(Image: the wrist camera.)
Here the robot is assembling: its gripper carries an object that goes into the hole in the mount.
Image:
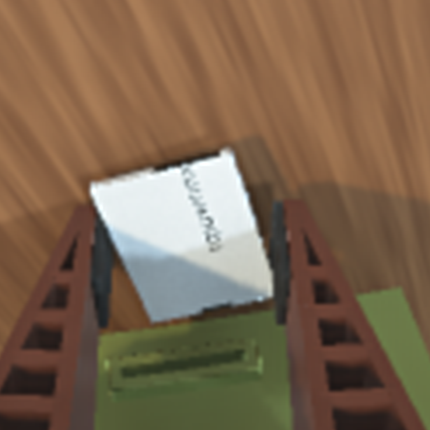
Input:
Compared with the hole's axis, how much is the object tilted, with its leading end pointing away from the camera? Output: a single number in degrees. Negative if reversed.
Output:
-10
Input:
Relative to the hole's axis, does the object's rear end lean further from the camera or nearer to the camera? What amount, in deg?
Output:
10° further
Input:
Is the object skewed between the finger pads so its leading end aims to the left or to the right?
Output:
right
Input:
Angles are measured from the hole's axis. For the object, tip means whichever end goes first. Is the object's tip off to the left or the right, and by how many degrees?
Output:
The right, 16°
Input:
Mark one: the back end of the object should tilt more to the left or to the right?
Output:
right
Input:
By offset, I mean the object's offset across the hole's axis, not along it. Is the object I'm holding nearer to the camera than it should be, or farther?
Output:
It's farther than it should be.
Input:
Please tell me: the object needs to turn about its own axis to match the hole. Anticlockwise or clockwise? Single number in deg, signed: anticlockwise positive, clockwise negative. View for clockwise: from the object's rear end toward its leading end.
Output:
+9
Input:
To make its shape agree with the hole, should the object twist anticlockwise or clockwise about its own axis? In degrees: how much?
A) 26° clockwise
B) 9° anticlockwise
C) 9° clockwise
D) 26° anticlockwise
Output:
B
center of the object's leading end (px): (215, 306)
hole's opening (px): (183, 364)
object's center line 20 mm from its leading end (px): (181, 225)
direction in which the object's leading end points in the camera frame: [0.32, 0.84, 0.44]
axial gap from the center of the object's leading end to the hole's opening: 17 mm
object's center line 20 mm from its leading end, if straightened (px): (215, 233)
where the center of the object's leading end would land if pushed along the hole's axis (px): (215, 356)
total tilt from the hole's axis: 19°
